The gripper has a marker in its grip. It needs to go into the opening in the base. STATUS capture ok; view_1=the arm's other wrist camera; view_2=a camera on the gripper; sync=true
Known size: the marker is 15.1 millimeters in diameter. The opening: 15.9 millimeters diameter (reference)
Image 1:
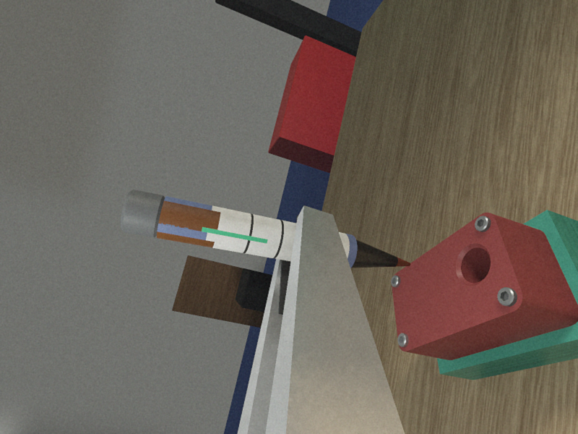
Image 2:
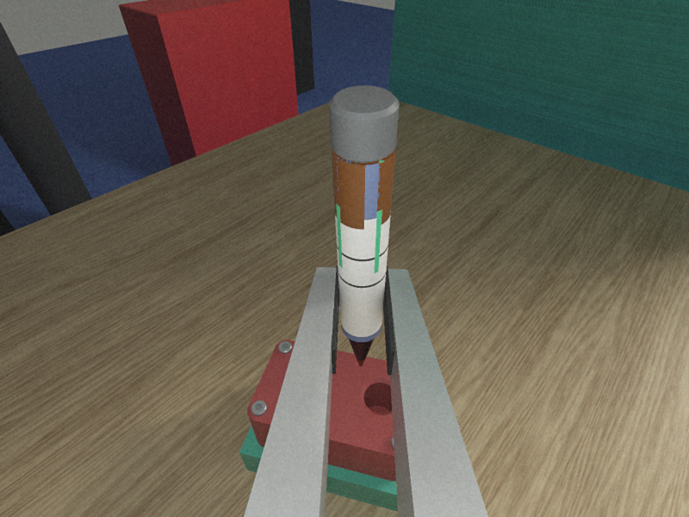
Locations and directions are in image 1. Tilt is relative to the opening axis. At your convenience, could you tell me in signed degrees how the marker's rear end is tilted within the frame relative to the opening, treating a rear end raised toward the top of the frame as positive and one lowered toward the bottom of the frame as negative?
-4°

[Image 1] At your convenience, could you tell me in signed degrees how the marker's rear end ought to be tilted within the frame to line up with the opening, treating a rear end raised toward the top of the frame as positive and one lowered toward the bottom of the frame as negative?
+4°

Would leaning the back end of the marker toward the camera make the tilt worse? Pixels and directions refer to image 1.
Yes

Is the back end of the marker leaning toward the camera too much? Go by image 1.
Yes

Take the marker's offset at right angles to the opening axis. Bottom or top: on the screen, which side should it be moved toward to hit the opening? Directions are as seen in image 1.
top

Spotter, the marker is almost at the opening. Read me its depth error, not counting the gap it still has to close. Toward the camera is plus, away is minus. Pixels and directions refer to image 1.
-7 mm

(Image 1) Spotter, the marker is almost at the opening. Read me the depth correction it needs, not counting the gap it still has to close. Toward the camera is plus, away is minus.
+7 mm

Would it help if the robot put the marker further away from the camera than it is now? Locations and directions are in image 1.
No
